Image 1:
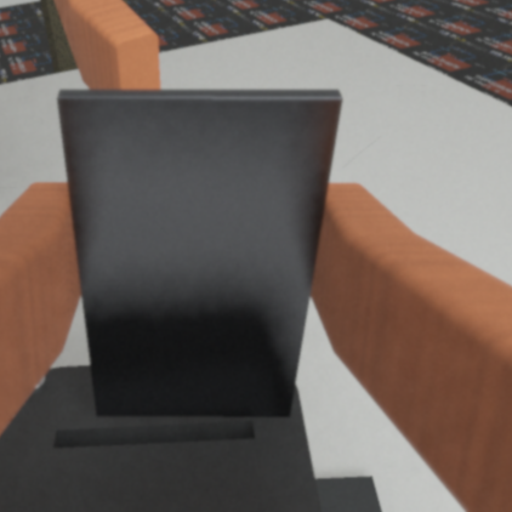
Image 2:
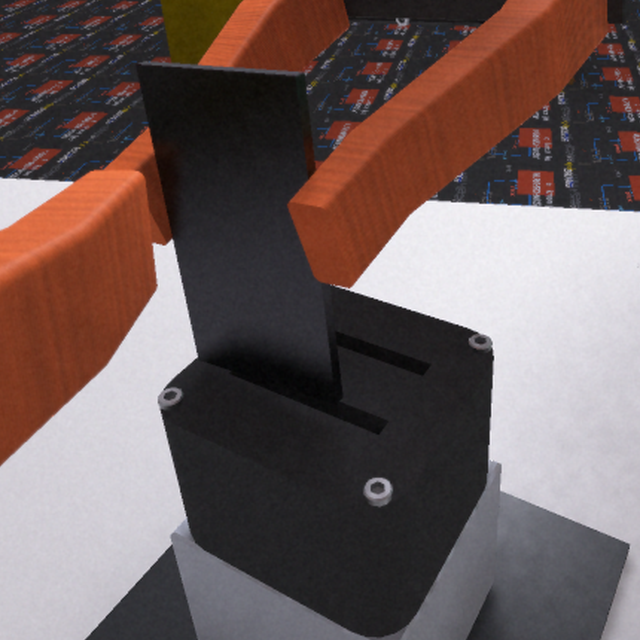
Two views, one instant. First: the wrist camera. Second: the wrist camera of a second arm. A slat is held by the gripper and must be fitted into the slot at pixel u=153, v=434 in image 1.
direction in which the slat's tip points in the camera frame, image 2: [0.08, 0.91, 0.41]
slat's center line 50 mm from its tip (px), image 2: (235, 191)
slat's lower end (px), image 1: (193, 411)
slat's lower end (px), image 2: (267, 378)
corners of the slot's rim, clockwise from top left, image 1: (56, 430), (252, 420), (254, 438), (52, 448)
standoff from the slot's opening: 3.8 mm
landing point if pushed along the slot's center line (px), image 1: (194, 423)
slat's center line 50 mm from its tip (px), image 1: (196, 234)
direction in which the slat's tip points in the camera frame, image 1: [0.00, 0.80, 0.60]
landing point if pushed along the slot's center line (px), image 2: (269, 390)
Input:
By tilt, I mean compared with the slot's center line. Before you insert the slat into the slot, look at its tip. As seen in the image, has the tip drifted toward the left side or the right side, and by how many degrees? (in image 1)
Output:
The left side, 4.3 degrees
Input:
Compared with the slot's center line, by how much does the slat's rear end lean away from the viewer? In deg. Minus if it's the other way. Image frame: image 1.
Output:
-4.2
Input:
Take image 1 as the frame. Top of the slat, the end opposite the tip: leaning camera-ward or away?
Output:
Camera-ward
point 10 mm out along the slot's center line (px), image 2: (301, 364)
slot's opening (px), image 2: (305, 396)
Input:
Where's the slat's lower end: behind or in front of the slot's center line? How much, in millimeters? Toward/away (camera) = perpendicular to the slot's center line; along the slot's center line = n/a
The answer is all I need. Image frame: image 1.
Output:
behind, 1.3 mm
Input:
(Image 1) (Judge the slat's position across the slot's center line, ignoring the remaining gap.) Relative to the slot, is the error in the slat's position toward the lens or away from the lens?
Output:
Away from the lens
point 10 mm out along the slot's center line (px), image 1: (148, 403)
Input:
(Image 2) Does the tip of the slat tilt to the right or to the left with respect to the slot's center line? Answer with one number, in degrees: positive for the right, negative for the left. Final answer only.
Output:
+1.3
